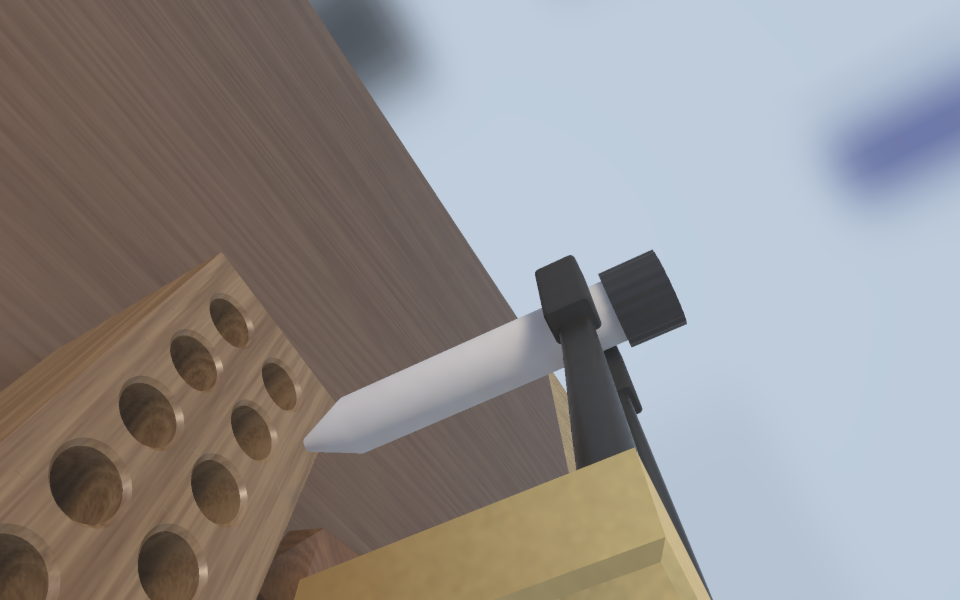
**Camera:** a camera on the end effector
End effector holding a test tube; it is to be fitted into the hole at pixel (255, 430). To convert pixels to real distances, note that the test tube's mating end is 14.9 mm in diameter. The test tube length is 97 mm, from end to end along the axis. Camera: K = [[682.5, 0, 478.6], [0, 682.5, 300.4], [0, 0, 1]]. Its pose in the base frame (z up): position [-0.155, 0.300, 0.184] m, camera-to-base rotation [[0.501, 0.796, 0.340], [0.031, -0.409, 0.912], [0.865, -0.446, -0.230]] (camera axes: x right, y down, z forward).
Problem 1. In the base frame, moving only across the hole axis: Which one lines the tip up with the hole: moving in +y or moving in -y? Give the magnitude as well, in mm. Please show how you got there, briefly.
Move down in the image ≈ -9.4 mm, along [0.92, -0.40, 0.00]
Move away from the camera ≈ 7.6 mm, along [0.40, 0.92, 0.00]
y: -9.4 × -0.4 + 7.6 × 0.92 = 10.8 mm
=> 10.8 mm +y
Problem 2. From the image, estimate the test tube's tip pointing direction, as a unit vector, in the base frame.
[-0.06, -0.03, -1.00]
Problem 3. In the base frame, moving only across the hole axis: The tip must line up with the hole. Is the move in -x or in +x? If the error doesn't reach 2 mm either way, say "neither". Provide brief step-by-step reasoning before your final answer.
Move down in the image ≈ -9.4 mm, along [0.92, -0.40, 0.00]
Move away from the camera ≈ 7.6 mm, along [0.40, 0.92, 0.00]
x: -9.4 × 0.92 + 7.6 × 0.4 = -5.6 mm
=> -x
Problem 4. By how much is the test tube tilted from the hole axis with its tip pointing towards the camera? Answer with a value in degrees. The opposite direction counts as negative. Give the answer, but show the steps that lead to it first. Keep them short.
If it were straight, the test tube would be seen about 59° from end-on
It's seen about 62° from end-on
Its tail end leans 62 - 59 = 3° away from the camera, so its tip points towards the camera
=> 3
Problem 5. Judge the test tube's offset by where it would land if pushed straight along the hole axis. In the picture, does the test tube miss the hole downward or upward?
It misses downward in the picture.
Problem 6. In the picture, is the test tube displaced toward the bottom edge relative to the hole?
Yes
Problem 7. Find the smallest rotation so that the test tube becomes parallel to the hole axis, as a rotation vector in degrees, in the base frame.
[2, -3, 0]
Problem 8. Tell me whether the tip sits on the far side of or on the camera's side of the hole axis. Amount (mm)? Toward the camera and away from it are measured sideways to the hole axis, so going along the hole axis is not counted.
7.6 mm to the camera's side
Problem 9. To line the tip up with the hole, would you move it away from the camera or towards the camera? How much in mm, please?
7.6 mm away
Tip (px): (307, 444)
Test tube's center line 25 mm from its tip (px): (393, 407)
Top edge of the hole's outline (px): (242, 404)
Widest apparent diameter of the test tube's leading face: 15 px
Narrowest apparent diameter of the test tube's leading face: 7 px
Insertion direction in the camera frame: [-0.86, 0.45, 0.23]
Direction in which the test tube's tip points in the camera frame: [-0.89, 0.41, 0.18]
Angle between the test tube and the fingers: 90°
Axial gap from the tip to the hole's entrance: 17.0 mm
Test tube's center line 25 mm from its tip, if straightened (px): (390, 404)
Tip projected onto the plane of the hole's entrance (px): (254, 470)
